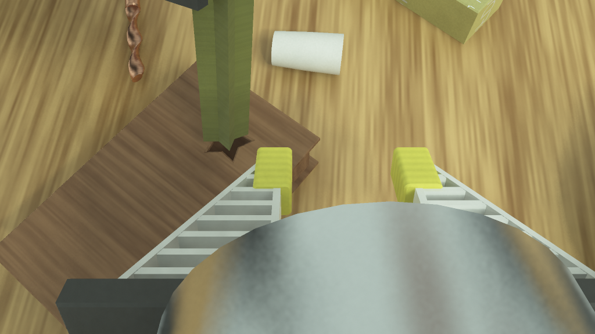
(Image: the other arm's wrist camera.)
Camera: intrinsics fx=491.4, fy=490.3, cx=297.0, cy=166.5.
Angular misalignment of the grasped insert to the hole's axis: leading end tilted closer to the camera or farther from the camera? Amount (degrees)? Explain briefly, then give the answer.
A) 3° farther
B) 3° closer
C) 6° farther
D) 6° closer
Leading end at (224, 133)
50 mm back along its center line: (222, 23)
If it were straight, that would be at (198, 42)
The difference has a component of 15.0 px farther from the camera
At about 2.95 px/mm, that's 15.0 / 2.95 = 5.1 mm
Its rear end leans asin(5.1 / 50) = 6° that way, so its leading end points closer to the camera
Answer: D

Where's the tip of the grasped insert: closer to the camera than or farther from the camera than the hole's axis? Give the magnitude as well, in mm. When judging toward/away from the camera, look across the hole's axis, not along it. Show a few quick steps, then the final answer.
Leading end at (224, 133), hole at (227, 139)
Gap along the axis ≈ 2.9 mm
Pushed straight in, it lands at (225, 137)
Its miss has a component of 1.8 px farther from the camera
Scale that way ≈ 2.42 px/mm
Offset = 1.8 / 2.42 = 0.7 mm
Answer: 0.7 mm farther

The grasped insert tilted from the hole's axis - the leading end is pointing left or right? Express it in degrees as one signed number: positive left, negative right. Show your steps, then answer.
Leading end at (224, 133)
50 mm back along its center line: (222, 23)
If it were straight, that would be at (198, 42)
The difference has a component of 28.3 px right
At about 3.76 px/mm, that's 28.3 / 3.76 = 7.5 mm
Its rear end leans asin(7.5 / 50) = 9° that way, so its leading end points left
Answer: 9
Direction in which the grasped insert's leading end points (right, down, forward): [-0.11, 0.54, 0.83]
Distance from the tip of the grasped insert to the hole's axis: 0.9 mm
